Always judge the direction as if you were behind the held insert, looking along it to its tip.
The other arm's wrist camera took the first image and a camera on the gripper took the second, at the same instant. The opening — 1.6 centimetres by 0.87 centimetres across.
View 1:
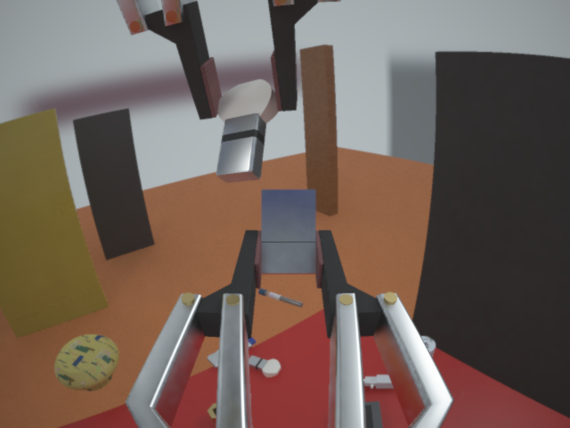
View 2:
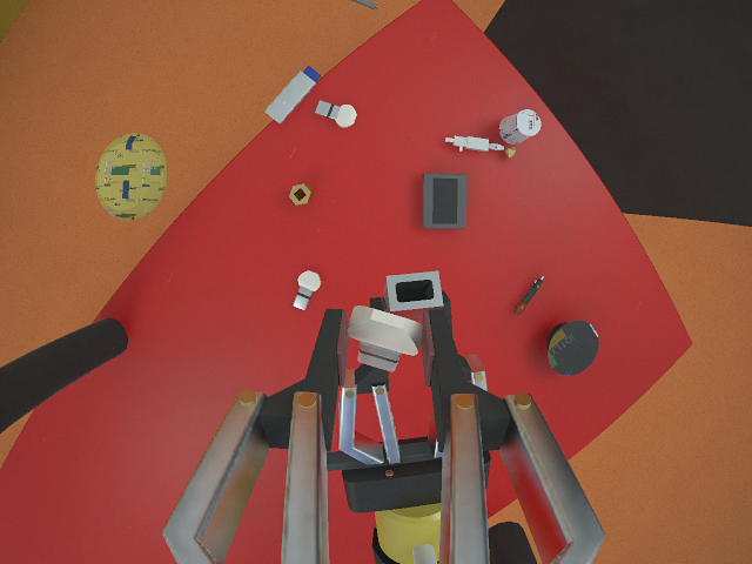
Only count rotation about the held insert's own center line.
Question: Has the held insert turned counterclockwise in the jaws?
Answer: No

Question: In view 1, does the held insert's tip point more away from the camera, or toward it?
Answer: Toward

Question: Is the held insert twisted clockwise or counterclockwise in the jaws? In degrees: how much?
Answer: 16 degrees clockwise
